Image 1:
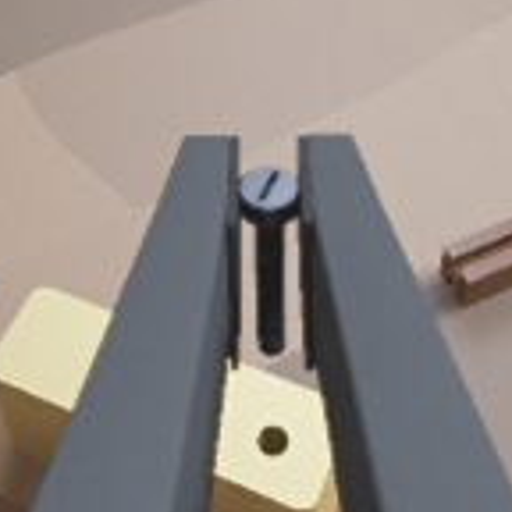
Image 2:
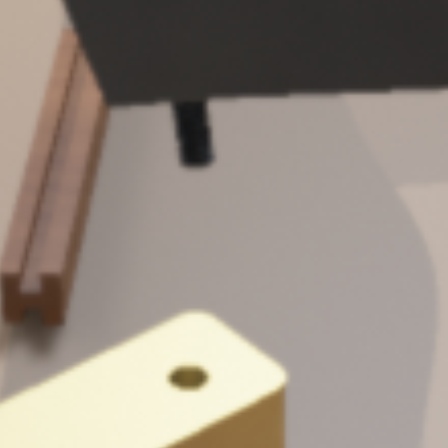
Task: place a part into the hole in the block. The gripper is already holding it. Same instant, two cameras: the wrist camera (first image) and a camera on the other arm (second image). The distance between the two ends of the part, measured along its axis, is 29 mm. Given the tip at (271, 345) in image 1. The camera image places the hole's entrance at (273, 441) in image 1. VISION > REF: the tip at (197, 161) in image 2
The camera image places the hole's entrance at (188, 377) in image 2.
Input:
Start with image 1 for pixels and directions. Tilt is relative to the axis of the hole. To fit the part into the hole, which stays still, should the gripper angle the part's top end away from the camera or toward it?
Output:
Angle the top end 7 degrees toward the camera.

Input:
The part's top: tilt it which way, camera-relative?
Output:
Toward the camera.

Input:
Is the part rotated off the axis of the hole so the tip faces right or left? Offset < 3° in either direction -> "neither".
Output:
neither

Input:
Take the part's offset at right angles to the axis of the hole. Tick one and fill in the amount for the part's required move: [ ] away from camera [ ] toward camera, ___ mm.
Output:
Away from camera, 2 mm

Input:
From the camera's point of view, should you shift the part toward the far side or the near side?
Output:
The far side
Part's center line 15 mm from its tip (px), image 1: (270, 267)
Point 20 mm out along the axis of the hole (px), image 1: (271, 371)
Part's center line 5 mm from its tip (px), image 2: (191, 120)
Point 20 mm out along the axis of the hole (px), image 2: (183, 234)
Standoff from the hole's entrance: 30 mm
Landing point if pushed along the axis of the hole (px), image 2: (204, 382)
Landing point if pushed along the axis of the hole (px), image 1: (273, 454)

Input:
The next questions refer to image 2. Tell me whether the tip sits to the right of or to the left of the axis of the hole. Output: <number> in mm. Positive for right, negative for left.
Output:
2

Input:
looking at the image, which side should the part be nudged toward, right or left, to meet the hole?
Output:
left

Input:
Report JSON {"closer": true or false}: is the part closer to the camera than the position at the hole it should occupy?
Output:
{"closer": true}

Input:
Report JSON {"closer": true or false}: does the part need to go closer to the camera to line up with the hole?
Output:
{"closer": false}
